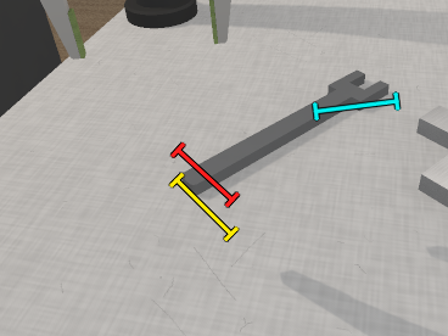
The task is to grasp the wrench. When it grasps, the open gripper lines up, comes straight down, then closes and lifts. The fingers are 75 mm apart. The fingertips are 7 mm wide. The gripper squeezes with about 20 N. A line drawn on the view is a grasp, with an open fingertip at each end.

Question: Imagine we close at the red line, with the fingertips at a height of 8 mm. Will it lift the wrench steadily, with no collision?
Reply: No
